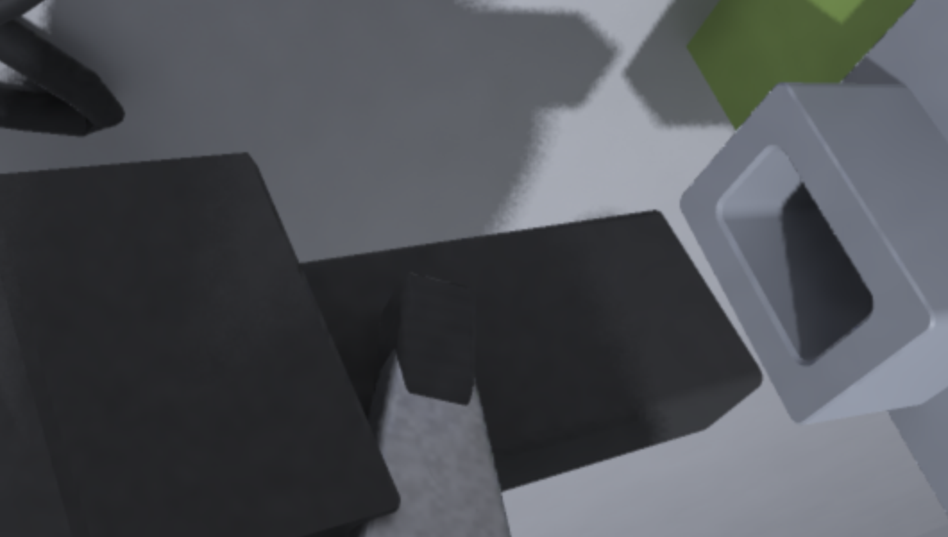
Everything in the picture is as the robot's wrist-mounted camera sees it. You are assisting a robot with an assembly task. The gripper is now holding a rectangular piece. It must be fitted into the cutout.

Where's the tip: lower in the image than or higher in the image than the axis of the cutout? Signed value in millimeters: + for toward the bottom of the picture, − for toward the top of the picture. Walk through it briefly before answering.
Tip at (677, 319), cutout at (788, 254)
Gap along the axis ≈ 22.9 mm
Pushed straight in, it lands at (804, 305)
Its miss has a component of 52.5 px toward the bottom of the picture
Scale that way ≈ 7.01 px/mm
Offset = 52.5 / 7.01 = 7.5 mm
Answer: 7.5
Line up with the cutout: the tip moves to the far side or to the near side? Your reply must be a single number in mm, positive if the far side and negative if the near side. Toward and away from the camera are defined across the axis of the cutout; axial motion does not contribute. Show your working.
Tip at (677, 319), cutout at (788, 254)
Gap along the axis ≈ 22.9 mm
Pushed straight in, it lands at (804, 305)
Its miss has a component of 10.8 px to the near side
Scale that way ≈ 5.38 px/mm
Offset = 10.8 / 5.38 = 2.0 mm
Answer: 2.0
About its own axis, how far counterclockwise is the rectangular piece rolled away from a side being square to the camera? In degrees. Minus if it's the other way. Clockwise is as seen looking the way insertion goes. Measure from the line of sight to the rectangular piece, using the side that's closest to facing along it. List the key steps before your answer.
Across its tip, its midline runs from (628, 237) to (732, 408)
Square to the camera, that would run from (652, 219) to (703, 420)
So it's rolled about 23° counterclockwise
Answer: 23
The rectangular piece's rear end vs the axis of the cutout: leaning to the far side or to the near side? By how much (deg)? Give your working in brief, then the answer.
Tip at (677, 319)
50 mm back along its center line: (347, 394)
If it were straight, that would be at (326, 357)
The difference has a component of 14.1 px to the near side
At about 3.37 px/mm, that's 14.1 / 3.37 = 4.2 mm
Its rear end leans asin(4.2 / 50) = 5° that way, so its tip points to the far side
Answer: near side, 5°
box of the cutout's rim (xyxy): [714, 142, 875, 367]
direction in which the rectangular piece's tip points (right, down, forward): [0.85, -0.14, 0.51]
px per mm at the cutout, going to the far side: 5.3
